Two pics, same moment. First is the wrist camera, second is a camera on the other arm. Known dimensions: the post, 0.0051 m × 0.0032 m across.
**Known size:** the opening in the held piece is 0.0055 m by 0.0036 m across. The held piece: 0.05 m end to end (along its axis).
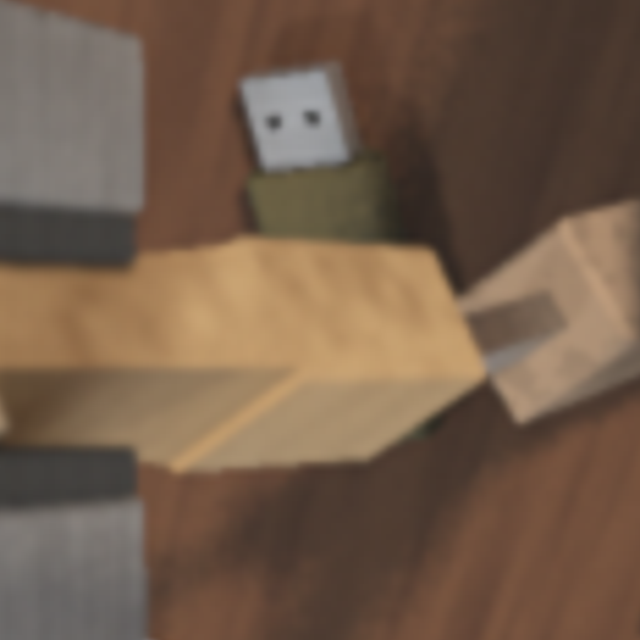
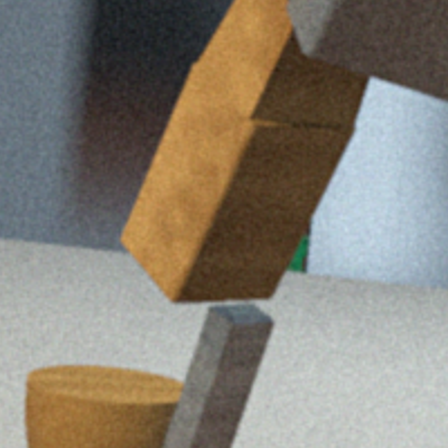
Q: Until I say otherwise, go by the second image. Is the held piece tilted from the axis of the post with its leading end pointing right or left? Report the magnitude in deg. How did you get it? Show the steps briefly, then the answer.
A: Leading end at [195, 271]
20 mm back along its center line: [292, 60]
If it were straight, that would be at [268, 41]
The difference has a component of 28.4 px right
At about 13.03 px/mm, that's 28.4 / 13.03 = 2.2 mm
Its back end leans asin(2.2 / 20) = 6° that way, so its leading end points left
So: left, 6 degrees

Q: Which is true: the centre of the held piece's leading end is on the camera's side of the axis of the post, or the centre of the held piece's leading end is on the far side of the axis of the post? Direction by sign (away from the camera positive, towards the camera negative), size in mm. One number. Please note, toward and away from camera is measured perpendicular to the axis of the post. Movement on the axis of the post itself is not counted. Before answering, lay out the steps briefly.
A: The second image: leading end at [195, 271], post at [243, 310]
The first image: leading end at [398, 354], post at [356, 385]
Let g be the gap along the axis, d the offset away from the second image's camera, and s the offset to the right in the second image
s ≈ -4.9 mm
In the second image it looks 1.8 mm out along the axis: 0.94 g + 0.35 d + 0.01 s = 1.8
In the first image it looks -0.9 mm across the axis (down is positive): 0.86 d - 0.51 s = -0.9
Solving: g = 3.4 mm, d = -4.0 mm
So: -4.0

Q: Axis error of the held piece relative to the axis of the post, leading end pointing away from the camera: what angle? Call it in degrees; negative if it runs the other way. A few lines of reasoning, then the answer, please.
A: If it were straight, the held piece would be seen about 70° from end-on
It's seen about 62° from end-on
Its back end leans 70 - 62 = 8° towards the camera, so its leading end points away from the camera
So: 8
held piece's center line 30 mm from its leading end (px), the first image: [22, 356]
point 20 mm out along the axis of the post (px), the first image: [153, 453]
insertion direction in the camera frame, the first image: [0.49, -0.18, 0.85]
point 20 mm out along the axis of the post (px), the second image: [316, 92]
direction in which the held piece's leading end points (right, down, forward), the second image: [-0.33, 0.82, 0.47]
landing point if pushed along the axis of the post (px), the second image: [183, 308]
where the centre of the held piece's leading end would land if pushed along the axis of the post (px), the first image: [428, 344]

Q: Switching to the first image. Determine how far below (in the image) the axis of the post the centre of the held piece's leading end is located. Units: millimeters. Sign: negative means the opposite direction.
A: -1.0

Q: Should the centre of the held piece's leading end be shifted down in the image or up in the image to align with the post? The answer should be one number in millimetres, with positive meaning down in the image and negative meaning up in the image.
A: 1.0
